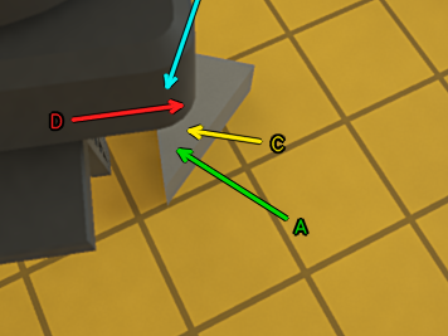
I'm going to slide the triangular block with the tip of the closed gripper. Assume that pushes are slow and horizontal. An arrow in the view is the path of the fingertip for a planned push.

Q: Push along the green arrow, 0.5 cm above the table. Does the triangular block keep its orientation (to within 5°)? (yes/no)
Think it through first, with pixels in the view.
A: The push goes from (286, 218) to (179, 150).
In the view, it goes mostly left.
The center of mass is at (189, 108). Projected to the push's height, it's at (189, 114).
The push's line passes below the center of mass.
Pushing left, below the center of mass, turns it clockwise.
Answer: no
